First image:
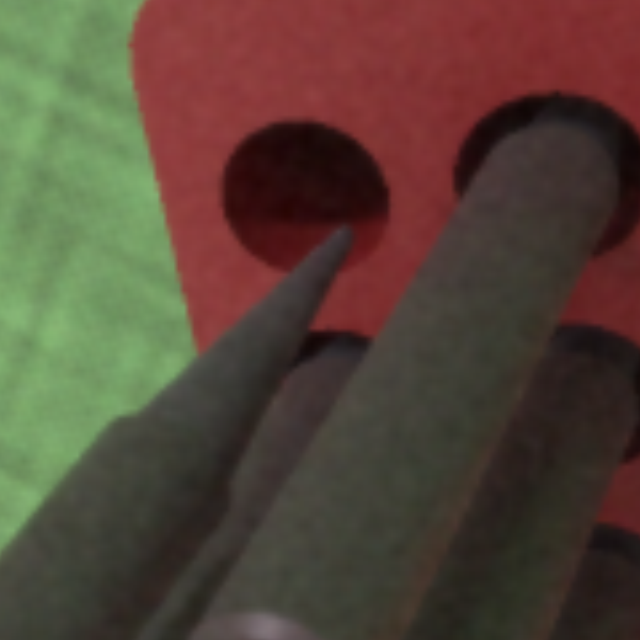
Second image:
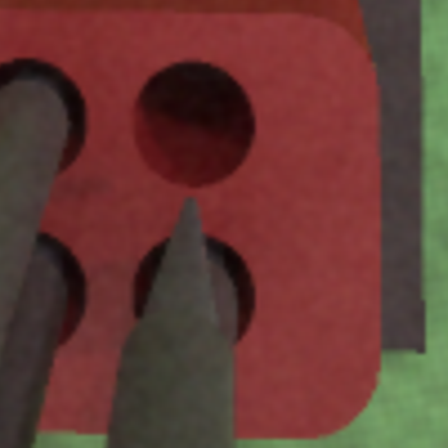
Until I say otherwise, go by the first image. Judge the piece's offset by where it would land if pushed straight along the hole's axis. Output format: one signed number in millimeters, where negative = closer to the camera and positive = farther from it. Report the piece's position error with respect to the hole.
-4.0

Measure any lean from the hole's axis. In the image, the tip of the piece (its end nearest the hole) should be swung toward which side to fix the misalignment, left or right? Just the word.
left

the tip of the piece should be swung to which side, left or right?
left

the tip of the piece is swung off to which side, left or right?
right

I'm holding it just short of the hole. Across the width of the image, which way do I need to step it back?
To the left.

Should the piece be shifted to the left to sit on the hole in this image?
Yes
